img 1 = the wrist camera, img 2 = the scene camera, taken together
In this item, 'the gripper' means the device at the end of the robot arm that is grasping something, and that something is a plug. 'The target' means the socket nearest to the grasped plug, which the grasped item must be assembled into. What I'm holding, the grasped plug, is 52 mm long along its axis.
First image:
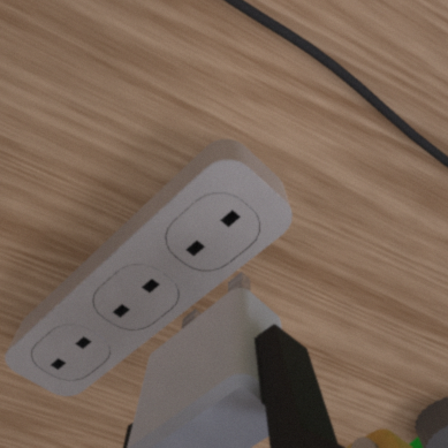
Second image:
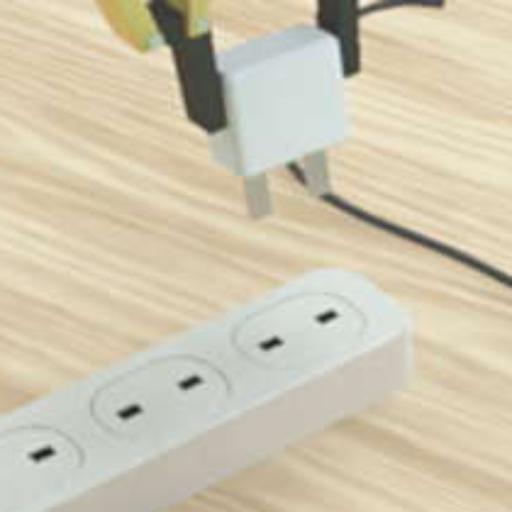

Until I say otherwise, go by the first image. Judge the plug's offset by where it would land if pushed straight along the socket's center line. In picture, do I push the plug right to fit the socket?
No
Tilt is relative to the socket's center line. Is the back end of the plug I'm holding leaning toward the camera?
Yes.
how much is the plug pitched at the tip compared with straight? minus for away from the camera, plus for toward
-5°
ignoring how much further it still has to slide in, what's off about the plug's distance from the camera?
it's too close
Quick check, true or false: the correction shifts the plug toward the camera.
False
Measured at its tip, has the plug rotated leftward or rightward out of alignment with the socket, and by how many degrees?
Rightward, 3°
